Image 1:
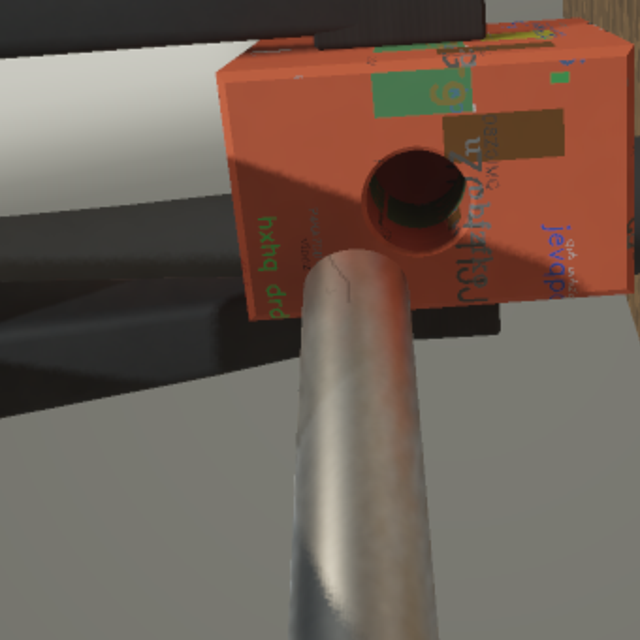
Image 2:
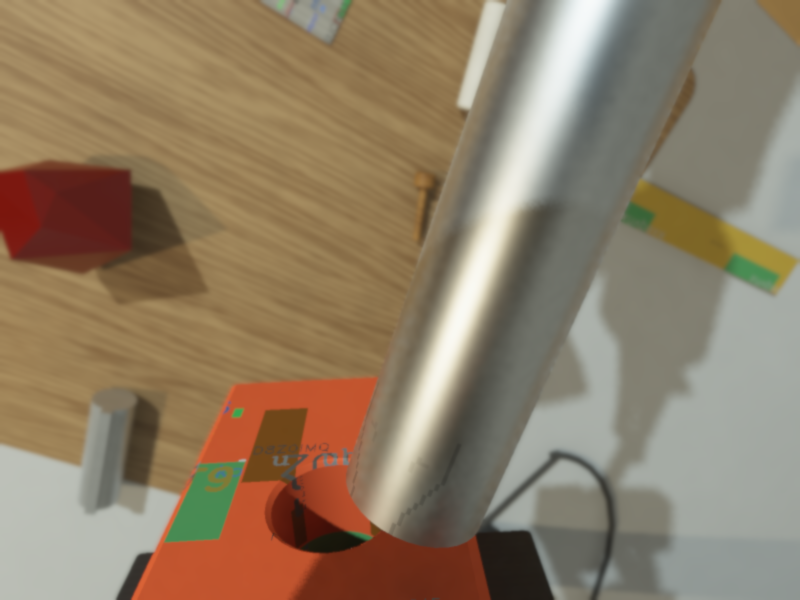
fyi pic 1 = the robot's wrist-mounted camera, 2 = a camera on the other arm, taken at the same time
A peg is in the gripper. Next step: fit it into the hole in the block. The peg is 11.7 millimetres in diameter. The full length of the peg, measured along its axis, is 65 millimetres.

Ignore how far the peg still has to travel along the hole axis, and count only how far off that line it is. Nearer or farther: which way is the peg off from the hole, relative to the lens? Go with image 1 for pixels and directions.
Farther
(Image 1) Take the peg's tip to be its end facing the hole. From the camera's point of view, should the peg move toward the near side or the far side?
Toward the near side.
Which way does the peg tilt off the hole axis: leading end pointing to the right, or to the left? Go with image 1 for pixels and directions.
left
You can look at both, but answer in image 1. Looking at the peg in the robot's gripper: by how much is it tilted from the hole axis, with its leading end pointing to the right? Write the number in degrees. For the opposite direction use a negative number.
-4
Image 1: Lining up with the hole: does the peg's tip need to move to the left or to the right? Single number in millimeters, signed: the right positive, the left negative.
6
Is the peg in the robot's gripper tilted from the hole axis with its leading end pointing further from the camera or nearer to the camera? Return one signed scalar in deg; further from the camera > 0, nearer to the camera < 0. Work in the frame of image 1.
-19
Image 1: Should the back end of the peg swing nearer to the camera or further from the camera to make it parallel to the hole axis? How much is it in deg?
nearer, 19 degrees
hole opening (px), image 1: (418, 202)
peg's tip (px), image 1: (356, 291)
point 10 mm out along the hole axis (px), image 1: (419, 226)
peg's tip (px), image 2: (414, 491)
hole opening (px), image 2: (332, 500)
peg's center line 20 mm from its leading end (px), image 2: (503, 267)
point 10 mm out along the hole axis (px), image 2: (324, 415)
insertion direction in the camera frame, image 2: [0.03, 0.93, 0.38]
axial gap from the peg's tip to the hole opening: 7 mm
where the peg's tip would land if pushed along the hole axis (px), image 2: (415, 556)
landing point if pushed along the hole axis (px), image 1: (359, 270)
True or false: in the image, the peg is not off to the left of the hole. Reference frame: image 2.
True
